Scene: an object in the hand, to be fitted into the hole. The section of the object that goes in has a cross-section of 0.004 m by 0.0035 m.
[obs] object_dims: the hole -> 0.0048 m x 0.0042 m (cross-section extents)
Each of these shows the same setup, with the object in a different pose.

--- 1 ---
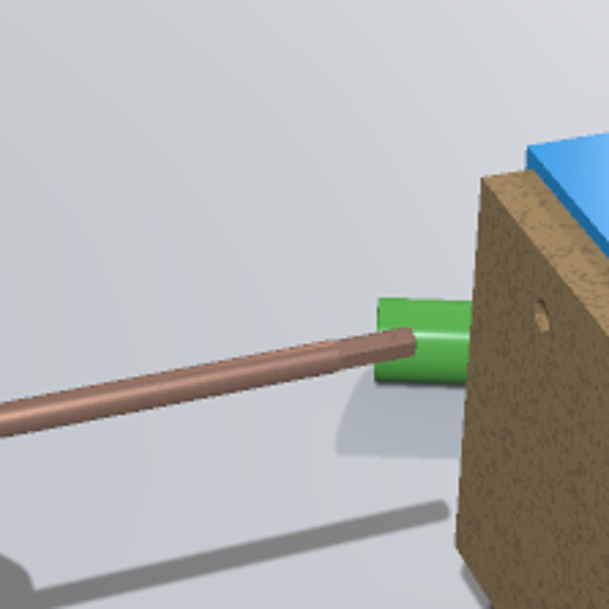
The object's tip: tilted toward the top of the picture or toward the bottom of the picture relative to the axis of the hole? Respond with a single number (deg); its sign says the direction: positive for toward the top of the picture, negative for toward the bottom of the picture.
0

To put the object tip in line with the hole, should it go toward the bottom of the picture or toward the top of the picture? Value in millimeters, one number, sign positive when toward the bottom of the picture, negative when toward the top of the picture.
0

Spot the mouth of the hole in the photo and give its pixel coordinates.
(542, 315)

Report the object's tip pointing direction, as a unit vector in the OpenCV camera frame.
[0.90, -0.12, 0.41]

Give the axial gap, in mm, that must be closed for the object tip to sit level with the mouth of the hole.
18 mm

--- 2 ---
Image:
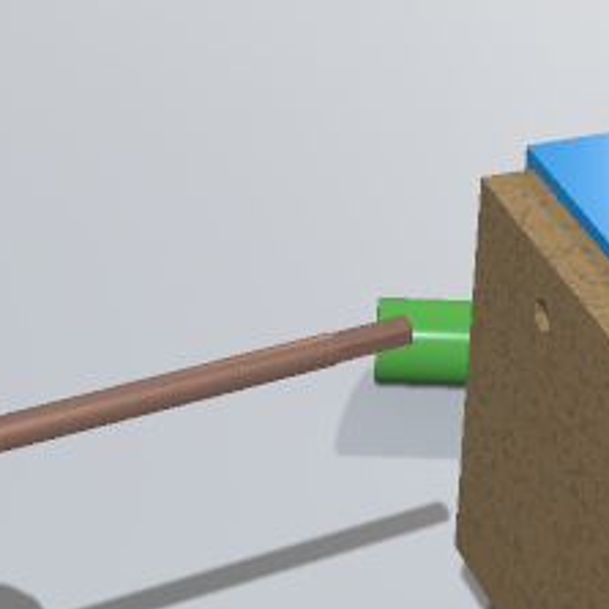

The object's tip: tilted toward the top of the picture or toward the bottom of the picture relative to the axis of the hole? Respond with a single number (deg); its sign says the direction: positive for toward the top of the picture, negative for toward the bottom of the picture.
3

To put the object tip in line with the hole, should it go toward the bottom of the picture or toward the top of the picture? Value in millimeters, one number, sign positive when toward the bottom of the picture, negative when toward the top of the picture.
1

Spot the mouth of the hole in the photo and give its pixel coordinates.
(542, 315)

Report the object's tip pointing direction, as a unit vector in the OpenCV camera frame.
[0.85, -0.16, 0.50]

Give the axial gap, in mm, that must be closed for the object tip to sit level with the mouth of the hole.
20 mm

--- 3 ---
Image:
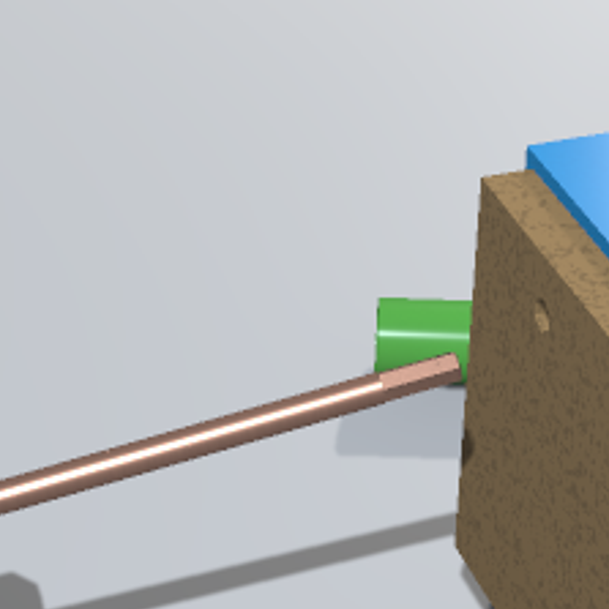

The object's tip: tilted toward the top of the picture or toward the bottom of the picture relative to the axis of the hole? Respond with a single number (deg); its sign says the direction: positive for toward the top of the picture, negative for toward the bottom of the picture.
5

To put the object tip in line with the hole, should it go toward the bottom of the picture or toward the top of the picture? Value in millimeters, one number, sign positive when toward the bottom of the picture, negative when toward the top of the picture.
-4

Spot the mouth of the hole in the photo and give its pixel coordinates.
(542, 315)

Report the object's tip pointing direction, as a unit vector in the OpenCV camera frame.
[0.94, -0.24, 0.24]

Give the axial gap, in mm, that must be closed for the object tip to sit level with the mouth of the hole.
11 mm

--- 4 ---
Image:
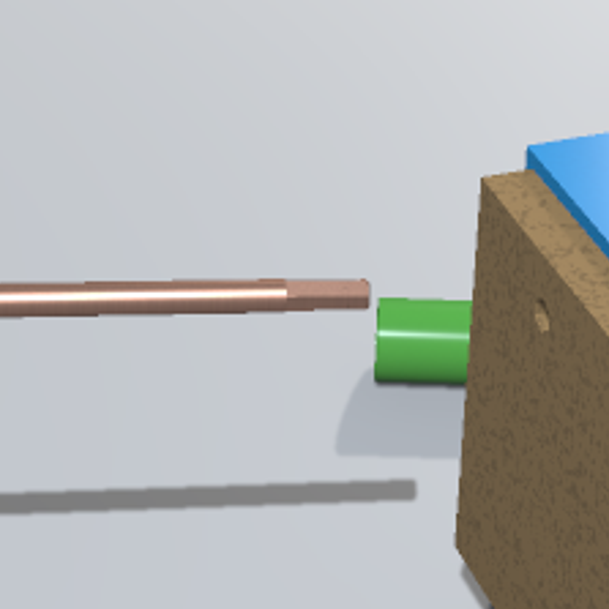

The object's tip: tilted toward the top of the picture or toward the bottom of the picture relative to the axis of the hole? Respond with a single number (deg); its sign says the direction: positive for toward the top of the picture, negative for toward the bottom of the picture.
-10

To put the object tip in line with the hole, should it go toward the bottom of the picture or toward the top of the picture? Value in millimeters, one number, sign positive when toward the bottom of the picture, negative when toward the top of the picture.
6

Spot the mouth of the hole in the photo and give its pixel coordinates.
(542, 315)

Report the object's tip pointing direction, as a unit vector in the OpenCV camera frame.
[0.98, 0.01, 0.19]

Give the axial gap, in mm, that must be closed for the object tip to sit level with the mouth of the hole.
23 mm

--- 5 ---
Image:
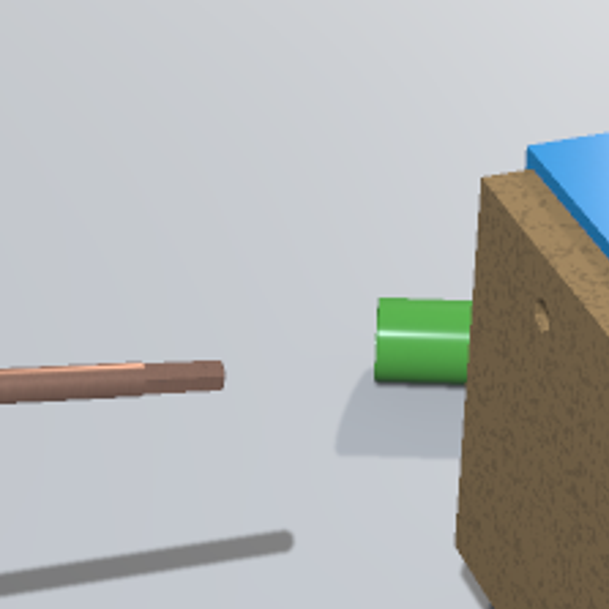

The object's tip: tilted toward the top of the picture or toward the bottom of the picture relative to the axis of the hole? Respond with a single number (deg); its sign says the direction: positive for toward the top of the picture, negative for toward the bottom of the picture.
-7

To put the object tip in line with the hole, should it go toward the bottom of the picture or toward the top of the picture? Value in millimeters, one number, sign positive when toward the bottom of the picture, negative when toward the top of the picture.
0

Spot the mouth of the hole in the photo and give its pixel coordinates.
(542, 315)

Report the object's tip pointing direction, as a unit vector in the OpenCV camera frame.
[0.85, 0.04, 0.52]

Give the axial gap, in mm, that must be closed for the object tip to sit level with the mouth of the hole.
41 mm

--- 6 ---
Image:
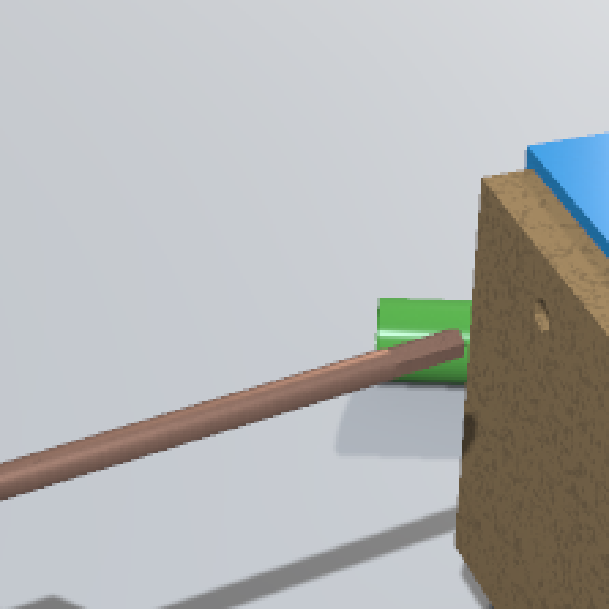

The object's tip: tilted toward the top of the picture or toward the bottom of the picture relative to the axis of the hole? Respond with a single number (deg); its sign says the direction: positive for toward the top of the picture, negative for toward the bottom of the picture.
5

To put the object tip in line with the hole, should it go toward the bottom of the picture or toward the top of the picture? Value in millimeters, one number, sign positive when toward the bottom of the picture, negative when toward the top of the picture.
-1

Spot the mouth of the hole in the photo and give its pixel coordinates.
(542, 315)

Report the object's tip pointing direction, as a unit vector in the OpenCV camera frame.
[0.83, -0.18, 0.53]

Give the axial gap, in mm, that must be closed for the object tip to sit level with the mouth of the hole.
12 mm
